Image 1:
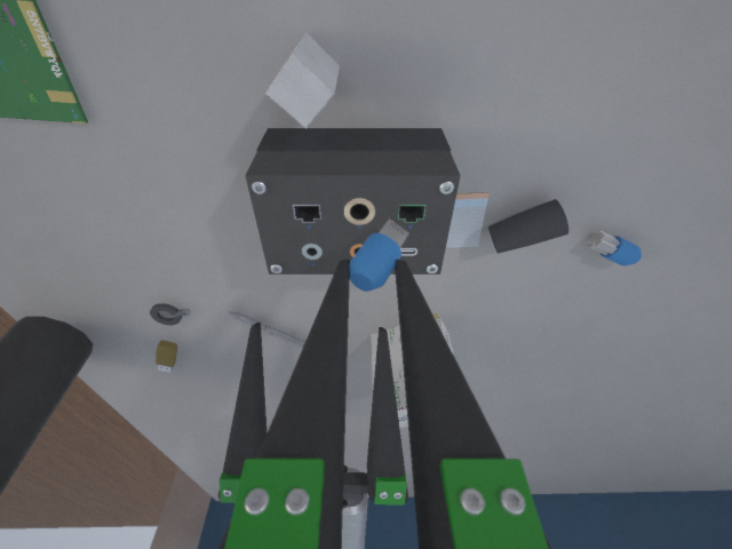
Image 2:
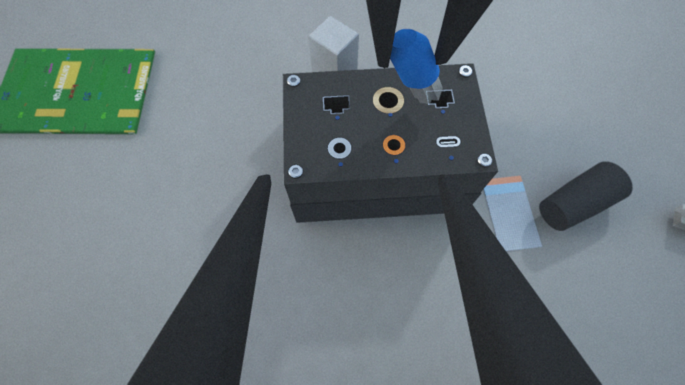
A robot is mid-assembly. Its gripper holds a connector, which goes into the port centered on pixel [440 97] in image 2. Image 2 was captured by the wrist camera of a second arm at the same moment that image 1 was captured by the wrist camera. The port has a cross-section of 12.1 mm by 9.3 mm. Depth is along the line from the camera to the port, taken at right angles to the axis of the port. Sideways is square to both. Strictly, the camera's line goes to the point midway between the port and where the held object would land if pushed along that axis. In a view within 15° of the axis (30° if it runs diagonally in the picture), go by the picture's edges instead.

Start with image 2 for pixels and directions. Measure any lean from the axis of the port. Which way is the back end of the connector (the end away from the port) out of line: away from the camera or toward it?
Toward it
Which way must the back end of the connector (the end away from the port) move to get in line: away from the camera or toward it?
Away from the camera
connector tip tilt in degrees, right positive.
22
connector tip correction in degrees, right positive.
-22
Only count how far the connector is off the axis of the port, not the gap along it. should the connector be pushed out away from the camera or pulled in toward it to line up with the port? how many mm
pushed out away from the camera, 6.9 mm
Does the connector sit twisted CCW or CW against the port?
It sits twisted 27° CW.
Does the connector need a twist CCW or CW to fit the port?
It needs a 27° twist CCW.
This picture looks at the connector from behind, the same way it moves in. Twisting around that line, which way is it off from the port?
Clockwise.
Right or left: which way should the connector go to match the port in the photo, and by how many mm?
Right, 5.7 mm
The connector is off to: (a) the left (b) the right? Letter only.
a
